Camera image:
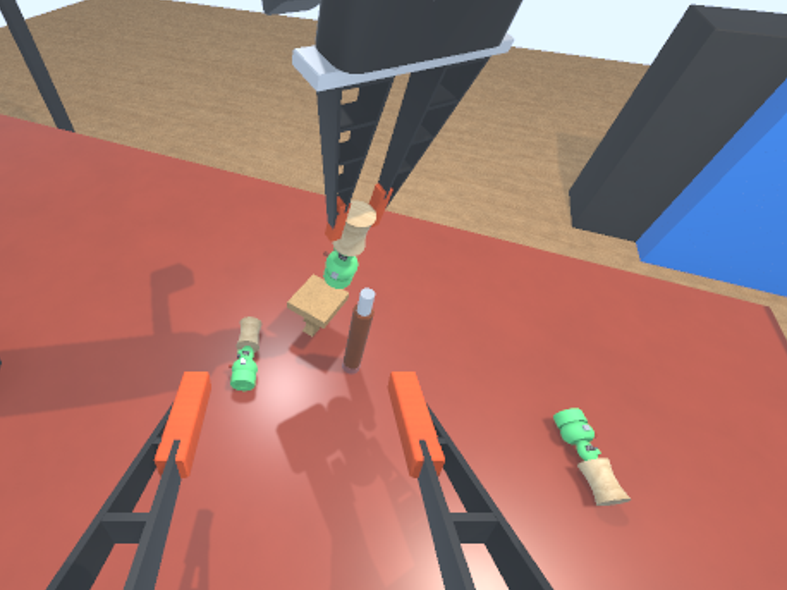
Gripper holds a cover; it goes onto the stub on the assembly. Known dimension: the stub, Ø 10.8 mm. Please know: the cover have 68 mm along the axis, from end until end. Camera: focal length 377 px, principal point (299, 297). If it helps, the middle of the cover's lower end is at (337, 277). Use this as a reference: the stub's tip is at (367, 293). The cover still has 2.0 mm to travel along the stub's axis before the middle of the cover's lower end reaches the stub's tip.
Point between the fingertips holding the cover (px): (352, 229)
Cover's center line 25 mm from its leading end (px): (344, 257)
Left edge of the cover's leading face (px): (323, 273)
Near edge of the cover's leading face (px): (334, 288)
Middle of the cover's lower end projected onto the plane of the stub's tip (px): (337, 278)

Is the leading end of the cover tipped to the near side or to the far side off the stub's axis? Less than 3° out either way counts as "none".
Far side

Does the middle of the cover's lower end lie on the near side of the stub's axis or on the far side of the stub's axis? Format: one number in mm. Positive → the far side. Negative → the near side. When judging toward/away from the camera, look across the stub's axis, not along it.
10

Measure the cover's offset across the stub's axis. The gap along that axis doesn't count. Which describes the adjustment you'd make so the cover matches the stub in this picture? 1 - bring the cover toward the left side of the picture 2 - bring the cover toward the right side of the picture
2

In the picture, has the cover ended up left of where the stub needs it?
Yes

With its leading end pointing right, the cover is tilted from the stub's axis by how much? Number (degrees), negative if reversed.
-7

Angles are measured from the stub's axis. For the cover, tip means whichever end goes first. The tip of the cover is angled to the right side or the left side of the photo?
It is angled to the left side.
